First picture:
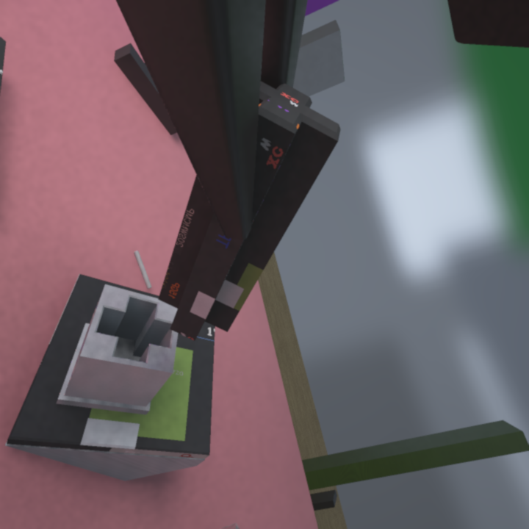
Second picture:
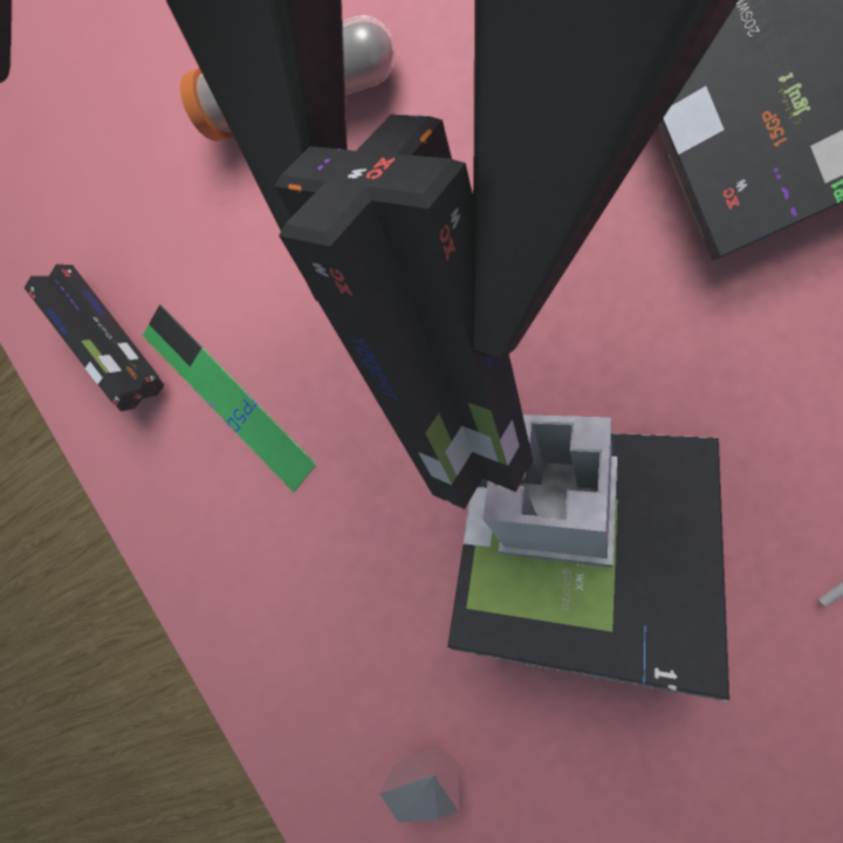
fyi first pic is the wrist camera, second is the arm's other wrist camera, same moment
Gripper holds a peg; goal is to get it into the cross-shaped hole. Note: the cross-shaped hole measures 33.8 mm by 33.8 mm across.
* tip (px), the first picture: [197, 308]
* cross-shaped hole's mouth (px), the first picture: [137, 327]
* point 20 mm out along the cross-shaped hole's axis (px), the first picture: [150, 303]
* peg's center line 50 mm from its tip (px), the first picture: [239, 214]
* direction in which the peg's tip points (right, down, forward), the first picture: [-0.40, 0.67, 0.62]
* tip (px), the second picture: [476, 459]
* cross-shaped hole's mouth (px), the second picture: [547, 468]
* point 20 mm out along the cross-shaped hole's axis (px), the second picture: [540, 445]
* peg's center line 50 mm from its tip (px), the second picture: [427, 335]
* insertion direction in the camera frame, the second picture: [0.29, 0.44, 0.85]
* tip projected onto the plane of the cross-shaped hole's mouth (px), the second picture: [503, 504]
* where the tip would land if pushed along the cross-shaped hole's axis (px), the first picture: [162, 357]
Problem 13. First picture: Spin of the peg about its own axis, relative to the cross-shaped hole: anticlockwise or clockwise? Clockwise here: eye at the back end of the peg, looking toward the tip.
clockwise
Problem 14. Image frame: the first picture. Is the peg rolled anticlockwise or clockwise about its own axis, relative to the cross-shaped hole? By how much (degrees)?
clockwise, 19 deg
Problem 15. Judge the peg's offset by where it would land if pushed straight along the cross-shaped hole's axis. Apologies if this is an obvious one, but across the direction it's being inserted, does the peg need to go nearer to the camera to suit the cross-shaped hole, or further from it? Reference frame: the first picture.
further
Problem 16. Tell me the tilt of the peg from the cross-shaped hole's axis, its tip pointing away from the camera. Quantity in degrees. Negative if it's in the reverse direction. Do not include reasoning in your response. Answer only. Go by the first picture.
2
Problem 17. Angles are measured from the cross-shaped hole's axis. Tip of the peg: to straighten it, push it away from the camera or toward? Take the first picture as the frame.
Toward
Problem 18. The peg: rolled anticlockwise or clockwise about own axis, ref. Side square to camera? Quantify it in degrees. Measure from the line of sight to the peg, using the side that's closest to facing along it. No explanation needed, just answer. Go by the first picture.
clockwise, 4 deg
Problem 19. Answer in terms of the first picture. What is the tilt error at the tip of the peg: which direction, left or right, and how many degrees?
Right, 8°
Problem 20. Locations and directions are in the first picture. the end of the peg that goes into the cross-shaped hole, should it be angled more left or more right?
left
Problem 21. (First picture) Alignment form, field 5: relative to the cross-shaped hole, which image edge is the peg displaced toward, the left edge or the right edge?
Right edge
